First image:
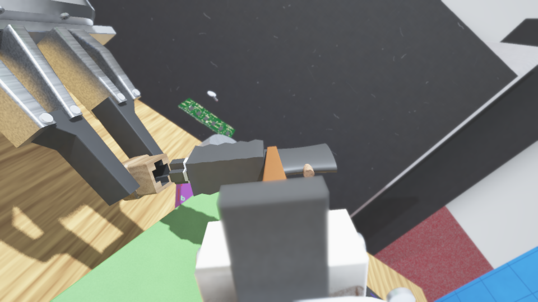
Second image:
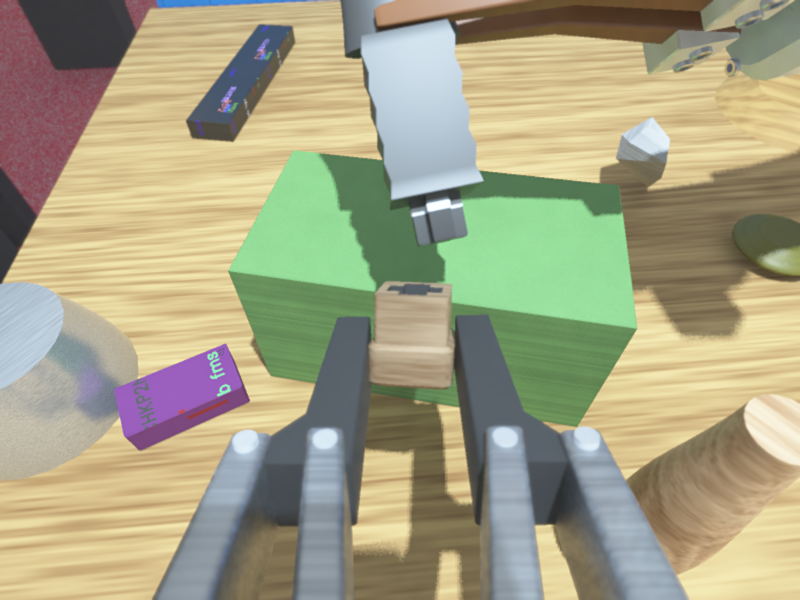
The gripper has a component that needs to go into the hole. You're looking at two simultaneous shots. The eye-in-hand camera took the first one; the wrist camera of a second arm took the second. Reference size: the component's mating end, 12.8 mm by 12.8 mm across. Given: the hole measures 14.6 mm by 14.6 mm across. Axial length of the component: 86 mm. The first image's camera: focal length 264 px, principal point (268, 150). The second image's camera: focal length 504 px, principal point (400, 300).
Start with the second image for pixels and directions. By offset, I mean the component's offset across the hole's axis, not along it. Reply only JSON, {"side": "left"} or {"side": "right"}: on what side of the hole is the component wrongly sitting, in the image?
{"side": "right"}

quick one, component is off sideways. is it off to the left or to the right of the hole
to the right

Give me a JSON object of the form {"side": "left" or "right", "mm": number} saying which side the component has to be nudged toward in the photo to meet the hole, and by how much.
{"side": "left", "mm": 6.8}

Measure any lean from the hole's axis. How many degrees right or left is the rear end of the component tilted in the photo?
13° left.

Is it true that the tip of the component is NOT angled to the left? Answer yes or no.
yes

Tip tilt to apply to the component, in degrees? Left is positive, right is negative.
+13°

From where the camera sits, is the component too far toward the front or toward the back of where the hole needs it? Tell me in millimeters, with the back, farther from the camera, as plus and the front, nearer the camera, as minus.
-1.5 mm

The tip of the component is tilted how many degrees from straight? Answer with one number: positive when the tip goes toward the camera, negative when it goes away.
+9°

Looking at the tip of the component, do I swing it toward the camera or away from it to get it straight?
Away

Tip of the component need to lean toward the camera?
No
